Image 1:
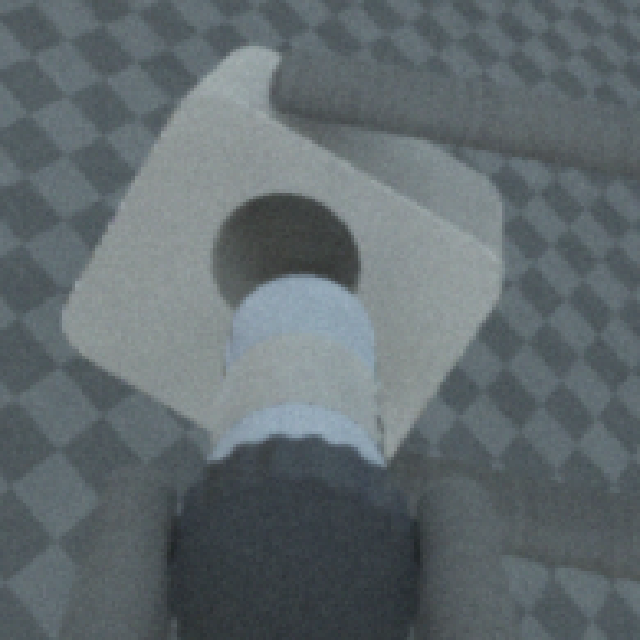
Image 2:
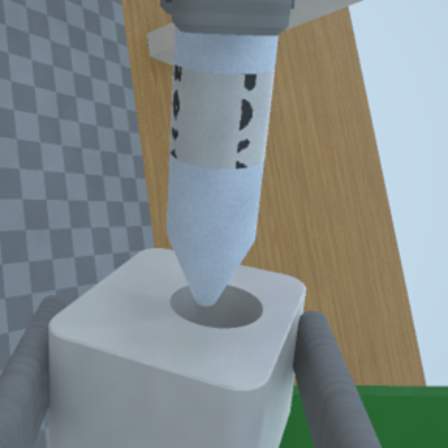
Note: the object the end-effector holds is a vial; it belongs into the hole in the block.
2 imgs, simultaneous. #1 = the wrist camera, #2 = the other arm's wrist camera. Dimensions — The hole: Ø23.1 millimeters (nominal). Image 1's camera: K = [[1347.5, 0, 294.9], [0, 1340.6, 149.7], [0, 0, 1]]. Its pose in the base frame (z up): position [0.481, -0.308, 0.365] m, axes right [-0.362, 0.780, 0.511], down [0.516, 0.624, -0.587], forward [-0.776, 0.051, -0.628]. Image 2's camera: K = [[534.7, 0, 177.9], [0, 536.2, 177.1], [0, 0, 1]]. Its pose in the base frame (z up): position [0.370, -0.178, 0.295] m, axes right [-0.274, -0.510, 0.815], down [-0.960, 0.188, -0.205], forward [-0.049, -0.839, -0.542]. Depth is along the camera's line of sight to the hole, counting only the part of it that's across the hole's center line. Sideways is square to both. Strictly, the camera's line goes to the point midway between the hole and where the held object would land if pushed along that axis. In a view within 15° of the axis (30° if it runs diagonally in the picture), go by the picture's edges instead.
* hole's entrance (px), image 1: [285, 264]
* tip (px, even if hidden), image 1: [303, 293]
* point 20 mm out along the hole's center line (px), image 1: [264, 312]
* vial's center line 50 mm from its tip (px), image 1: [297, 457]
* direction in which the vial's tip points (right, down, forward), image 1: [0.02, -0.28, 0.96]
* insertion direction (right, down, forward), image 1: [0.14, -0.25, 0.96]
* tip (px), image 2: [205, 300]
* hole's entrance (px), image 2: [216, 303]
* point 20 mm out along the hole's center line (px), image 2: [222, 227]
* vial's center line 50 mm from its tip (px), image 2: [221, 94]
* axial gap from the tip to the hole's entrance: 2.7 mm
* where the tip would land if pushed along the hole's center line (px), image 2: [204, 310]
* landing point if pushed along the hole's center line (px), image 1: [305, 287]
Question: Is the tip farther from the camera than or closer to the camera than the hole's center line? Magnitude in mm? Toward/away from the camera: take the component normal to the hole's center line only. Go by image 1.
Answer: farther, 2.2 mm
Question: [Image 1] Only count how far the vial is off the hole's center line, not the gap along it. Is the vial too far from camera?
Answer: Yes
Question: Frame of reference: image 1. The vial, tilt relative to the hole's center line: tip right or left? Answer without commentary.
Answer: left
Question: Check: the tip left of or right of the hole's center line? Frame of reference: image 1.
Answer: right
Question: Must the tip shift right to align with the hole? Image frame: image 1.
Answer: no
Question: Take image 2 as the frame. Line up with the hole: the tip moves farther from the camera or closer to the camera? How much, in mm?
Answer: farther, 3.8 mm
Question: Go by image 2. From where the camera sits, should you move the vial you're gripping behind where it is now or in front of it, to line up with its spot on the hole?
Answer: Behind
